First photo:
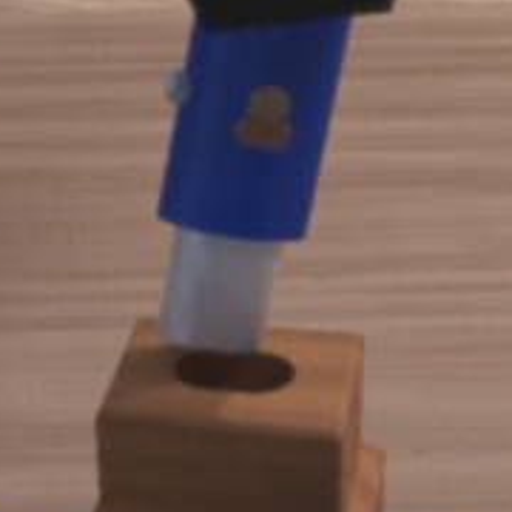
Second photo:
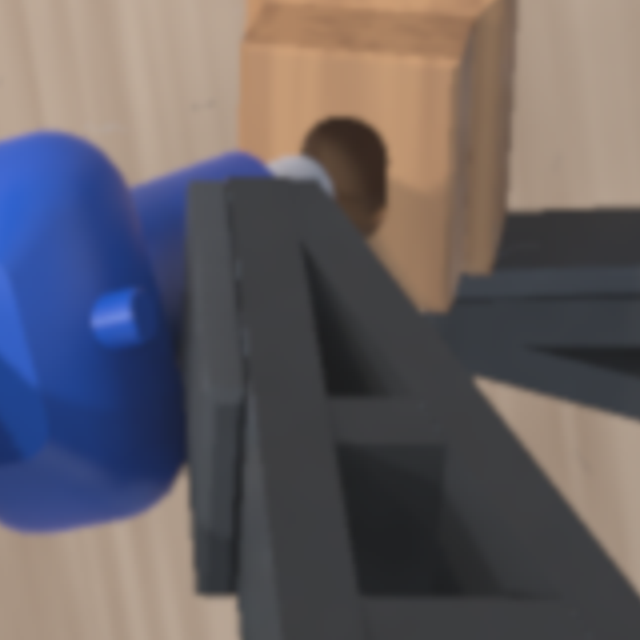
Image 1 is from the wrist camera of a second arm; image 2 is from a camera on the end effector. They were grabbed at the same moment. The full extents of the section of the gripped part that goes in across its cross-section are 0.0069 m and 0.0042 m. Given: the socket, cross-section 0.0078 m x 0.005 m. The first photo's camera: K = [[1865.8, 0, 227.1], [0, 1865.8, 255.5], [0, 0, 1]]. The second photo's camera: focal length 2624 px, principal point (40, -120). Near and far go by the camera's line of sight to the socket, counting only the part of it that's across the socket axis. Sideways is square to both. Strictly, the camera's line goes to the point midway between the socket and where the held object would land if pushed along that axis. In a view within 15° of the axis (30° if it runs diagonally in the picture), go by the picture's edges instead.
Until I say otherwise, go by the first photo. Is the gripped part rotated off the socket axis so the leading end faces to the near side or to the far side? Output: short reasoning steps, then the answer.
If it were straight, the gripped part would be seen about 59° from end-on
It's seen about 71° from end-on
Its rear end leans 71 - 59 = 12° to the far side, so its leading end points to the near side
=> near side
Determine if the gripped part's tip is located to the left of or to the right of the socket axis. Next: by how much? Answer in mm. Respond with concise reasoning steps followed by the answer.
Leading end at (209, 339), socket at (234, 370)
Gap along the axis ≈ 1.0 mm
Pushed straight in, it lands at (209, 352)
Its miss has a component of 24.4 px left
Scale that way ≈ 15.73 px/mm
Offset = 24.4 / 15.73 = 1.6 mm
=> left, 1.6 mm
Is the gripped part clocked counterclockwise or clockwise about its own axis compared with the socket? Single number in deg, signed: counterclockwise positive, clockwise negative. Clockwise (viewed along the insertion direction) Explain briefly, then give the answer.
Across its leading end, its midline runs from (157, 333) to (260, 344)
Matched to the socket, that would run from (157, 327) to (260, 351)
So it's rolled about 21° counterclockwise
=> 21
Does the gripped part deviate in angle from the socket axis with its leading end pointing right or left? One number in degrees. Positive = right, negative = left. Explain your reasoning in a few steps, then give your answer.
Leading end at (209, 339)
10 mm back along its center line: (238, 190)
If it were straight, that would be at (205, 198)
The difference has a component of 33.0 px right
At about 16.17 px/mm, that's 33.0 / 16.17 = 2.0 mm
Its rear end leans asin(2.0 / 10) = 12° that way, so its leading end points left
=> -12
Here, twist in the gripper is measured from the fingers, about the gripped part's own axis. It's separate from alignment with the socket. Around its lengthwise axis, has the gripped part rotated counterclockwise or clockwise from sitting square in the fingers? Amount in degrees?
counterclockwise, 18°
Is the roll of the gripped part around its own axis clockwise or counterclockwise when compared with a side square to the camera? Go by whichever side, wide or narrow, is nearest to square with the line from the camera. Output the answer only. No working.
counterclockwise
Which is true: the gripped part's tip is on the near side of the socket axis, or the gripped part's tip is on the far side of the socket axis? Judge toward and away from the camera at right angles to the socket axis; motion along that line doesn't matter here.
far side
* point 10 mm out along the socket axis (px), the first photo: (231, 229)
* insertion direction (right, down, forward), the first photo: [0.01, 0.88, 0.47]
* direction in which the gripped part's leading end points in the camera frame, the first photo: [-0.19, 0.94, 0.29]
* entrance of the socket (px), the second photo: (343, 180)
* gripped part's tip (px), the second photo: (305, 215)
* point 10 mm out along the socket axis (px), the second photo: (316, 244)
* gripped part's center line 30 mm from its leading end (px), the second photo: (69, 320)
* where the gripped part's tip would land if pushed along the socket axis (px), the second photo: (308, 209)
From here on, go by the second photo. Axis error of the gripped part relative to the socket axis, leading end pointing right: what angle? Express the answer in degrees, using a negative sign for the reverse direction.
15
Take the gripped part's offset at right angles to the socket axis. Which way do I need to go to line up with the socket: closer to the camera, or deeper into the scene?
Closer to the camera.
